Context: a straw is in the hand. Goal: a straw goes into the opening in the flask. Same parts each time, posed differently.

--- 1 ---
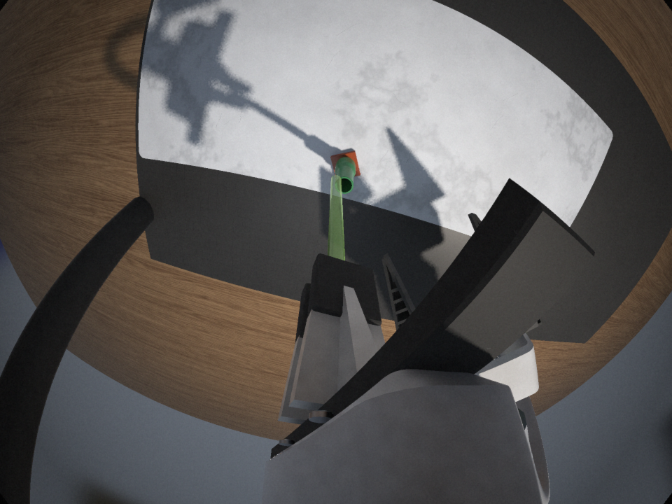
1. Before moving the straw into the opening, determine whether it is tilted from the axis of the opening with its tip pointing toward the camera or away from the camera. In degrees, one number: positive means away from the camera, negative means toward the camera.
-1
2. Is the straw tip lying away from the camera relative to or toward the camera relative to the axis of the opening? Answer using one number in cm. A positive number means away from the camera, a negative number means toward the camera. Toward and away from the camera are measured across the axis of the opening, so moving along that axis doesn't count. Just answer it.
-0.47
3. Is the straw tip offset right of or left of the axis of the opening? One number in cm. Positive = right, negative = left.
-0.70
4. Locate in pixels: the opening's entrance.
(344, 185)
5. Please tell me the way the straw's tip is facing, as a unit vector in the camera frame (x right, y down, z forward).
[0.00, -0.59, 0.80]

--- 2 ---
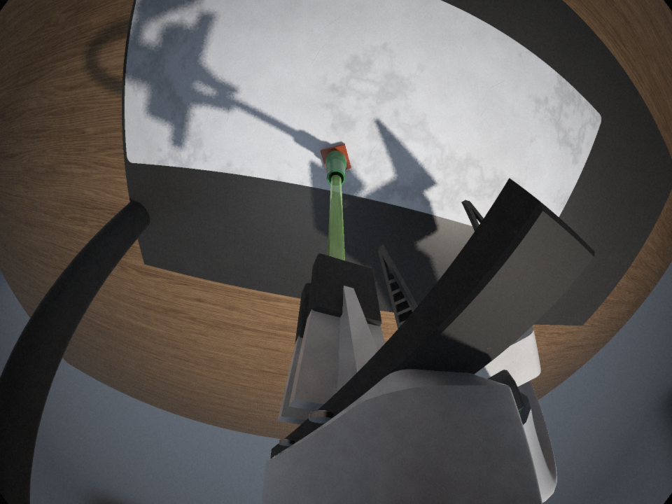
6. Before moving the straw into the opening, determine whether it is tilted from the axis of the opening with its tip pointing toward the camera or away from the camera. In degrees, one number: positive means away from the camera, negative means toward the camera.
0
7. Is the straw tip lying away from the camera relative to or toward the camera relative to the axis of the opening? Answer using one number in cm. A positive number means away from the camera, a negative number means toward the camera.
0.00
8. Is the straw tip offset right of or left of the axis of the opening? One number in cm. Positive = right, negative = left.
0.00
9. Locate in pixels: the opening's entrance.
(336, 178)
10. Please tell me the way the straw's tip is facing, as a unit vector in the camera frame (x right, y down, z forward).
[0.00, -0.59, 0.80]

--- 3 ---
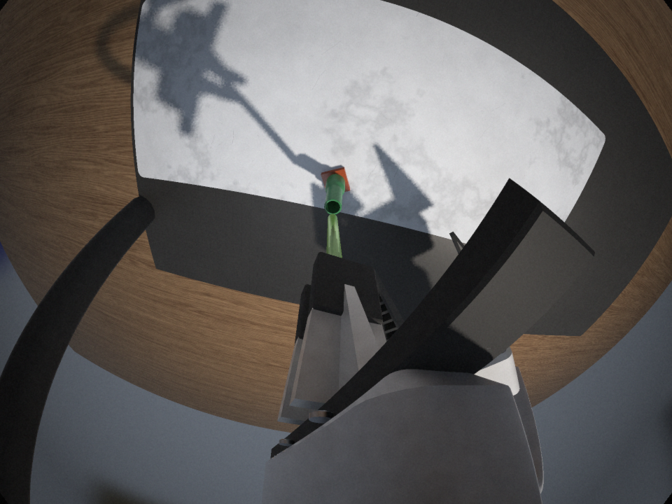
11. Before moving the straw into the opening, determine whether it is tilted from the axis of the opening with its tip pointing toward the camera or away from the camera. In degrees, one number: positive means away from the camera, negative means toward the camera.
18
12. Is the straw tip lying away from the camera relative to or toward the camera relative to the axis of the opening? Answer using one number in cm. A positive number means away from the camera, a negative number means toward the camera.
0.55
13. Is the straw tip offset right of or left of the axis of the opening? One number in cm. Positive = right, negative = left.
0.08
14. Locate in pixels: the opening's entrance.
(332, 207)
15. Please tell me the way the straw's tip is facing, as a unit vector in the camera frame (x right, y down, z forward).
[-0.02, -0.35, 0.94]

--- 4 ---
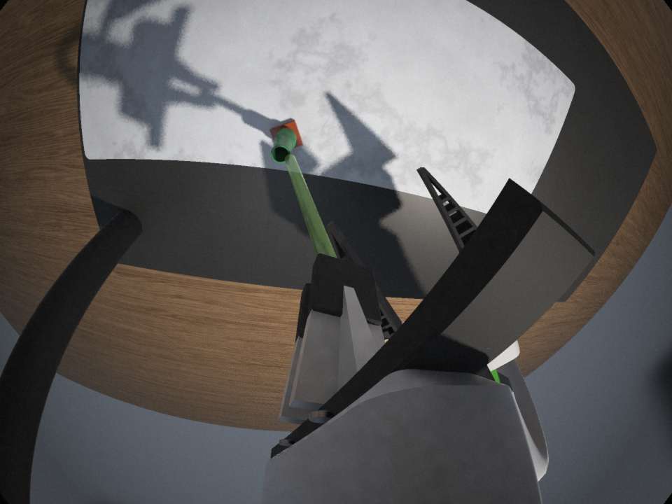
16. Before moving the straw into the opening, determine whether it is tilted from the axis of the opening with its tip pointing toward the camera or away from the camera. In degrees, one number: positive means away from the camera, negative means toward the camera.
-3
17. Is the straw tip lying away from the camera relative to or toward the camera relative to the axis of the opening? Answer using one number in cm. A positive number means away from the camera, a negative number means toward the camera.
0.06
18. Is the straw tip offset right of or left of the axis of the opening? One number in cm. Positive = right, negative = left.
0.79
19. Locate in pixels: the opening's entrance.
(280, 154)
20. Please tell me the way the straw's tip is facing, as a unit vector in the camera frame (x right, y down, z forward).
[-0.29, -0.69, 0.66]

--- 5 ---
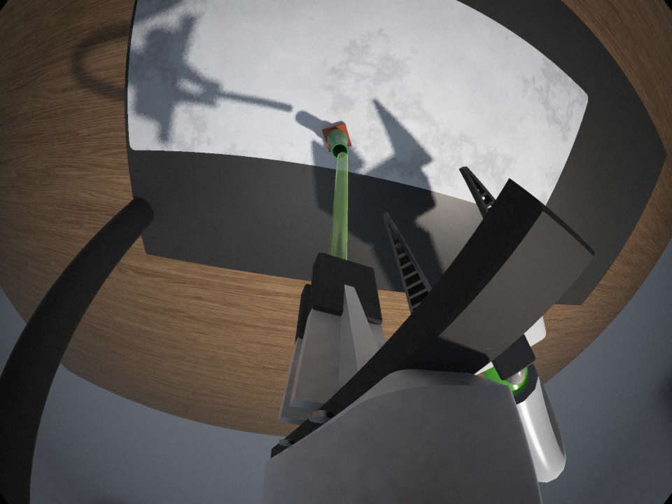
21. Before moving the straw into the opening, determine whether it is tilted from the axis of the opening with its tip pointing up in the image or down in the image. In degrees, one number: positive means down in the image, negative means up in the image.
-8
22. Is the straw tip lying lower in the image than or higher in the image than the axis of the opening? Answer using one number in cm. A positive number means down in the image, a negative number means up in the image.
-0.18
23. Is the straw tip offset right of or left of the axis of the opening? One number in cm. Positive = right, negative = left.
0.10
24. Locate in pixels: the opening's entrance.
(339, 151)
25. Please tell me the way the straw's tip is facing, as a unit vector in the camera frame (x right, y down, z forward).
[0.04, -0.71, 0.70]

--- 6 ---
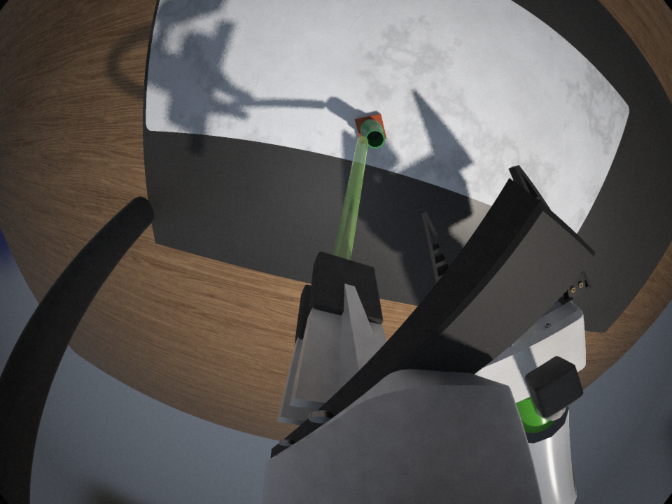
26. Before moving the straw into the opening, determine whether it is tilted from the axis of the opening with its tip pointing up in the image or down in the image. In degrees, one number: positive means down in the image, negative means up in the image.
-17
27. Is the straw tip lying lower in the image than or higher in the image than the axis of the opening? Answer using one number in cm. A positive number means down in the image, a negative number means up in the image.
0.14
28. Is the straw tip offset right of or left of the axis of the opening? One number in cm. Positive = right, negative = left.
-0.91
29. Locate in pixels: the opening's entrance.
(375, 139)
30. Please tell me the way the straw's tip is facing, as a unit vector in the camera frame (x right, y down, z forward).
[0.16, -0.78, 0.60]

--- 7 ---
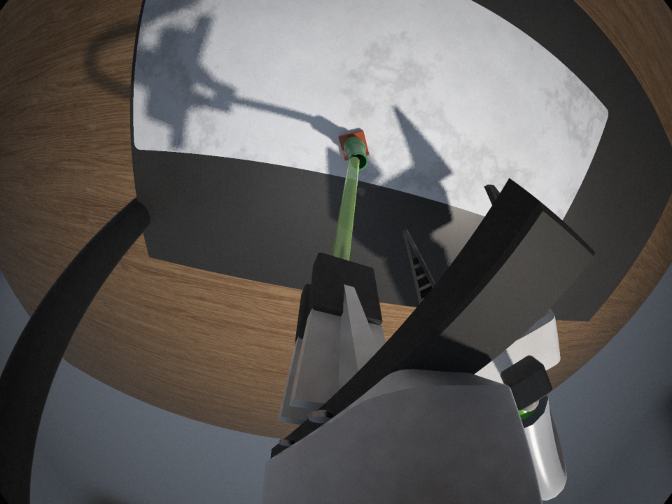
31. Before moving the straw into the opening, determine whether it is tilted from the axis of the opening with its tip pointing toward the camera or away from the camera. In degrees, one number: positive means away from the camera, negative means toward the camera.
-5
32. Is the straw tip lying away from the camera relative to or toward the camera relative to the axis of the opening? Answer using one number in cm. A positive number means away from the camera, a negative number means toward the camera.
-0.25
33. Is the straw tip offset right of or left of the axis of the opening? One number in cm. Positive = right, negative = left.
-0.31
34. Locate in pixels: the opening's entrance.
(358, 161)
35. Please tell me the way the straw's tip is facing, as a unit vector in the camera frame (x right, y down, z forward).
[0.12, -0.69, 0.72]

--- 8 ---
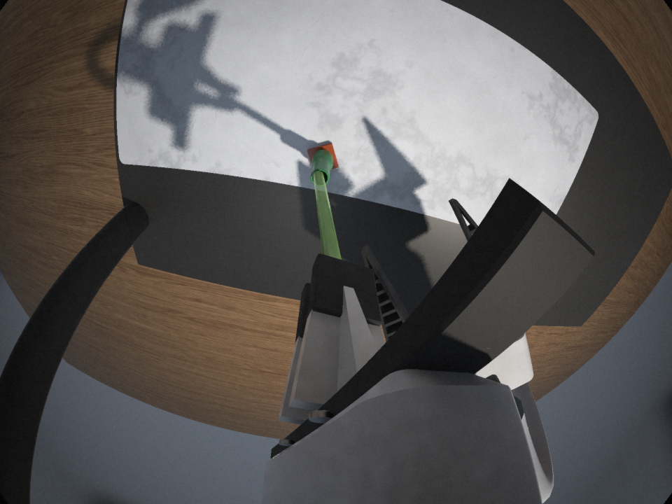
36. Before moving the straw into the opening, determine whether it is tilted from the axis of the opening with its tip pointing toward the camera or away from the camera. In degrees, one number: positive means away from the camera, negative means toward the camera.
-1
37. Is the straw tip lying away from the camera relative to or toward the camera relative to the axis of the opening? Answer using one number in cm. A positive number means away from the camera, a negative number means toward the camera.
-0.21
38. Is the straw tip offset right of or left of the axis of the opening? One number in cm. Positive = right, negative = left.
-0.15
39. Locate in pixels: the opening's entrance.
(319, 177)
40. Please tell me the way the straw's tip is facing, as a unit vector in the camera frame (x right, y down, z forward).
[-0.12, -0.62, 0.78]
